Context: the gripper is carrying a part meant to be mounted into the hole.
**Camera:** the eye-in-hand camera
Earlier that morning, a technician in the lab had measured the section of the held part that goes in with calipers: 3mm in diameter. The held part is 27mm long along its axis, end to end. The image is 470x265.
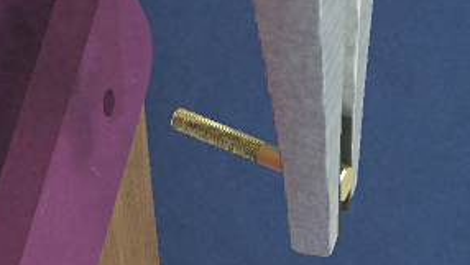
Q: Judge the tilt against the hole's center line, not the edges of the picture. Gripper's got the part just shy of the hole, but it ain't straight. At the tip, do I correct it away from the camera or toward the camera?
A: Toward
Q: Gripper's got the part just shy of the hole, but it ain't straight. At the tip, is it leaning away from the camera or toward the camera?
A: Away
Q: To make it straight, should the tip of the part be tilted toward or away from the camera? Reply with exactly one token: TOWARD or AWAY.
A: TOWARD
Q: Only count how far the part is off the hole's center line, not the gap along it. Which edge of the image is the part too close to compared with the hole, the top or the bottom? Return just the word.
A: bottom
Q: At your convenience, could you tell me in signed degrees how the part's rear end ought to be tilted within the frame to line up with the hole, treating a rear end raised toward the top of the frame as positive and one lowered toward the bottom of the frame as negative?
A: +13°
